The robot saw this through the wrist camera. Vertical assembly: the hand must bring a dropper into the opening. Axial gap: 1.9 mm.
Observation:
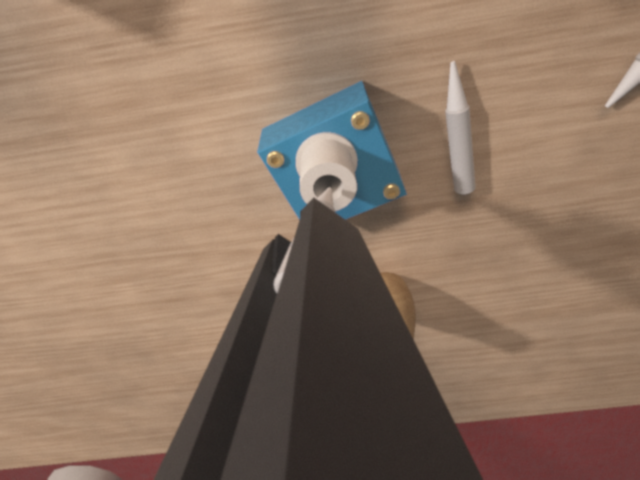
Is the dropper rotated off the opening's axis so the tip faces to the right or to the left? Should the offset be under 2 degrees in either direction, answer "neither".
Right
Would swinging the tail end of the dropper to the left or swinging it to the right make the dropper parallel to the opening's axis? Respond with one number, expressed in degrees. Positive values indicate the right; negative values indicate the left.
10.0
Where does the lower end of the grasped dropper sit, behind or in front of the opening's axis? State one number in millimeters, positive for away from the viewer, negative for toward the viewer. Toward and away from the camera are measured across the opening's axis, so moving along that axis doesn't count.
-0.4
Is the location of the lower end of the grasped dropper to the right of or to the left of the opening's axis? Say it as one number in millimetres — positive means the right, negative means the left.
0.5
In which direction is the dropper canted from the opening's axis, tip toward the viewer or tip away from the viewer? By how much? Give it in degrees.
Away, 8.5 degrees
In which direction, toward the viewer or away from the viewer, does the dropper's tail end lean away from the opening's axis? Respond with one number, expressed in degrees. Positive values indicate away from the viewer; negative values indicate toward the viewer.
-8.5
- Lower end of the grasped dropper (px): (329, 189)
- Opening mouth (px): (328, 188)
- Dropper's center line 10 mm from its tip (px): (325, 201)
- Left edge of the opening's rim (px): (312, 189)
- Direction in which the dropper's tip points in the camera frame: [0.16, -0.49, 0.86]
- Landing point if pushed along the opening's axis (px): (329, 187)
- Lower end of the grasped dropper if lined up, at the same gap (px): (328, 190)
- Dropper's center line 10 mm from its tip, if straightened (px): (330, 204)
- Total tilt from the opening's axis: 13.1 degrees
